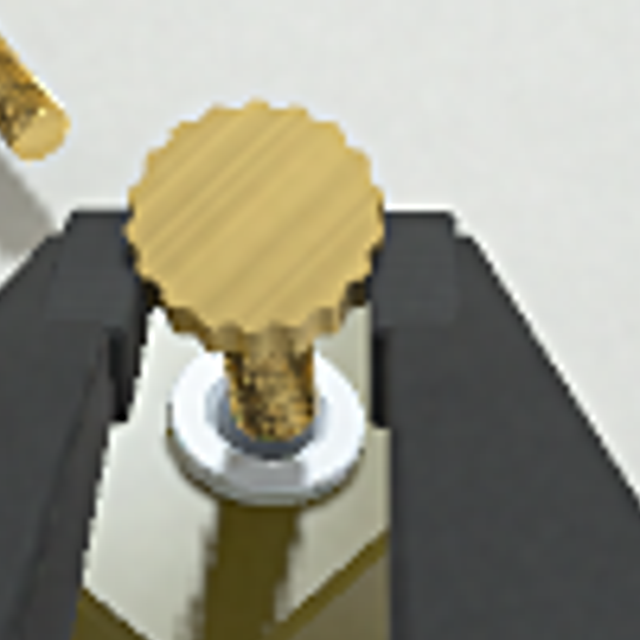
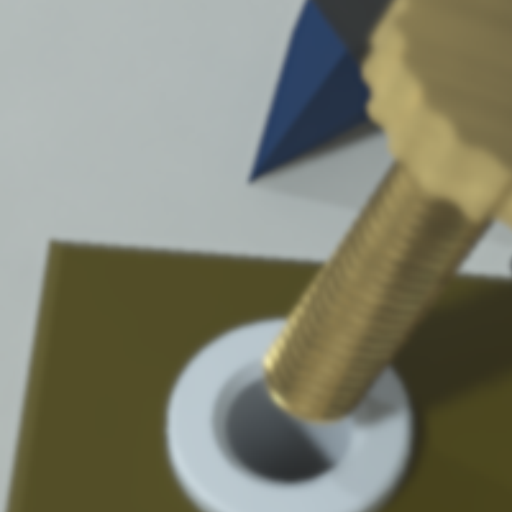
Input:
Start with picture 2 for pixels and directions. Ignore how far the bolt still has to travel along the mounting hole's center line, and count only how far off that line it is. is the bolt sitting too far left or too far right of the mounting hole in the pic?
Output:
too far right
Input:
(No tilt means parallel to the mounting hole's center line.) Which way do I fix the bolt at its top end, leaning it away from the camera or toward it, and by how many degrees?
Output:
Toward the camera, 4°
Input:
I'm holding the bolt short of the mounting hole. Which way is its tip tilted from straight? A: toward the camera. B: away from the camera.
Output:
A
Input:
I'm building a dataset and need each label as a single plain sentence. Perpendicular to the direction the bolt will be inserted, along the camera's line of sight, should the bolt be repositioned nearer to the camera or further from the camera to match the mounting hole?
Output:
It should be repositioned nearer to the camera.
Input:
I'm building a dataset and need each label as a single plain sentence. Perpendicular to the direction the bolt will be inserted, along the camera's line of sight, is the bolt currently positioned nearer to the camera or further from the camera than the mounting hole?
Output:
It is positioned further from the camera.
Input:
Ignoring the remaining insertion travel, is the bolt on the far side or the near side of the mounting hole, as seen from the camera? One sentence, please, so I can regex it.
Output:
It is on the far side.
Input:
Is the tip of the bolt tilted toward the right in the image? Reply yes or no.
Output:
no
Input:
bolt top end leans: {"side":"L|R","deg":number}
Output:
{"side":"R","deg":21}
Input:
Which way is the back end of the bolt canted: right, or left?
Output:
It's canted right.
